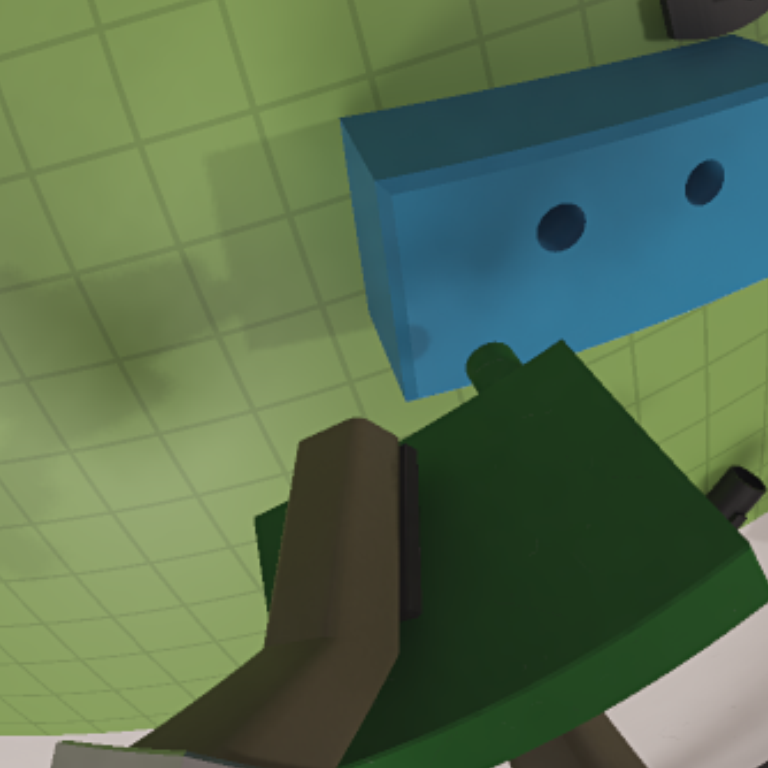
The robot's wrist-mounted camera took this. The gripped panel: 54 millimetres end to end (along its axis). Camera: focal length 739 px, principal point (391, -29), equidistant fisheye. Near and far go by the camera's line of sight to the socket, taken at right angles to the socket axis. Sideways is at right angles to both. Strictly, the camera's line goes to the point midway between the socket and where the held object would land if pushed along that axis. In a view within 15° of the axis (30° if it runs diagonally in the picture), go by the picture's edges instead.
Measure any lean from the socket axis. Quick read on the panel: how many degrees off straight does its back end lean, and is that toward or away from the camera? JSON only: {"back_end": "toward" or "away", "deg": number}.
{"back_end": "toward", "deg": 2}
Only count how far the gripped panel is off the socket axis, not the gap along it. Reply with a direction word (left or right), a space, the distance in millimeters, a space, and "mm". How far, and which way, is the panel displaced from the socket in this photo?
left 47.7 mm
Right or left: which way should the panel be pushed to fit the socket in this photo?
It should be pushed to the right.
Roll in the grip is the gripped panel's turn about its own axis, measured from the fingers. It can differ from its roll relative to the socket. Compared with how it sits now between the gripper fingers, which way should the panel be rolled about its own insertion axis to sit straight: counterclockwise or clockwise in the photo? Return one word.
counterclockwise
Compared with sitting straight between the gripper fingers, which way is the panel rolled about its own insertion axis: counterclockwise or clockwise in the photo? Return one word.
clockwise
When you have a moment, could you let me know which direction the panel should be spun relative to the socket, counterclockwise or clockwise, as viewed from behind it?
Clockwise
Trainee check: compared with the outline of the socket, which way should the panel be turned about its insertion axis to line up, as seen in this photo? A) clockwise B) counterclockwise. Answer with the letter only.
A
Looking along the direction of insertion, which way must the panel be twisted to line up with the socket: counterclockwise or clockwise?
clockwise
